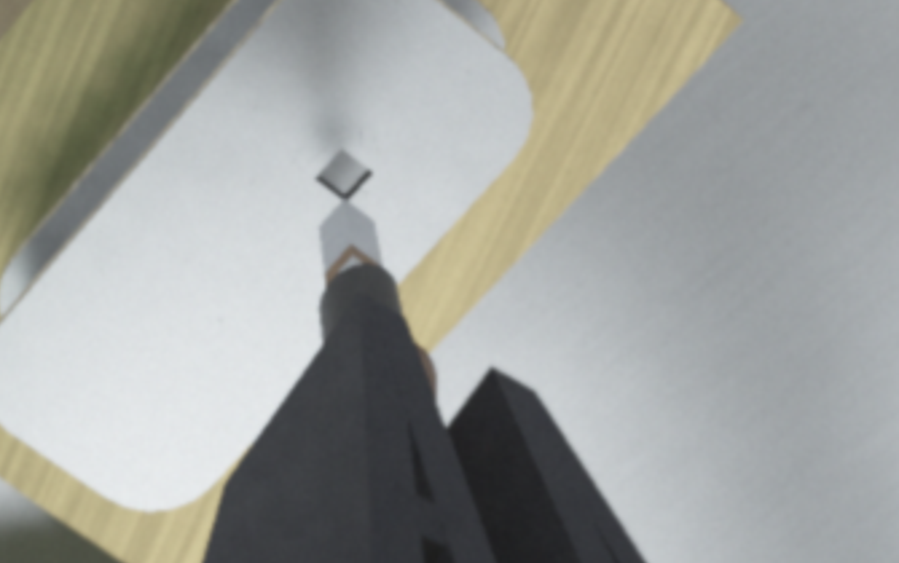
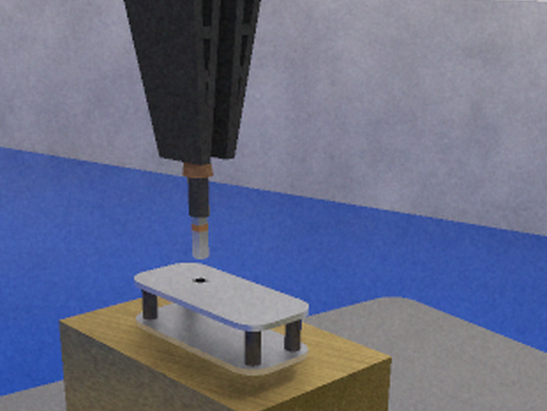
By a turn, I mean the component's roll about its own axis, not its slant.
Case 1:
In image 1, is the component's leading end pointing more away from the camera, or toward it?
Away
